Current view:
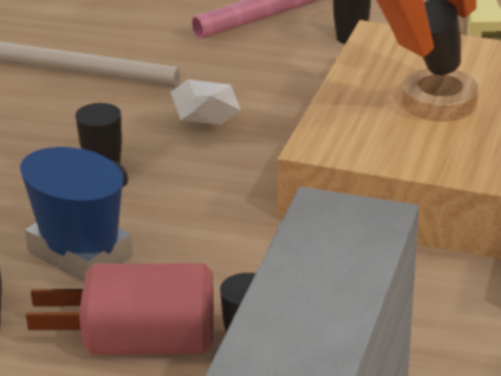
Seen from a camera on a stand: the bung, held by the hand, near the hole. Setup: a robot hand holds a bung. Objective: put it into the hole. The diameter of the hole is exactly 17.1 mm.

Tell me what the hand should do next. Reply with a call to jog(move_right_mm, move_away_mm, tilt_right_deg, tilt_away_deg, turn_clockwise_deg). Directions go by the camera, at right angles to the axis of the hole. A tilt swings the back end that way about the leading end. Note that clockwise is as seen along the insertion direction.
jog(-0.6, 0.3, 12, 17, 0)
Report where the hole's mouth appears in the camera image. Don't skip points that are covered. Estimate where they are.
[440, 85]
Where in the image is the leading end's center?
[443, 62]
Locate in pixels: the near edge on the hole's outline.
[439, 96]
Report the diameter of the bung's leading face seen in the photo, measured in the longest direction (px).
35 px
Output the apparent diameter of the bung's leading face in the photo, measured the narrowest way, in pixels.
25 px
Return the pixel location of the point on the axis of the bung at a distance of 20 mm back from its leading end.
[435, 23]
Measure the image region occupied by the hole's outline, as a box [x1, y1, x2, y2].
[418, 74, 463, 96]
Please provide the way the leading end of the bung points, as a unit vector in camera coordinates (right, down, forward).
[0.23, 0.55, 0.80]
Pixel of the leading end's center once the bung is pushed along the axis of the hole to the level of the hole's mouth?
[442, 85]
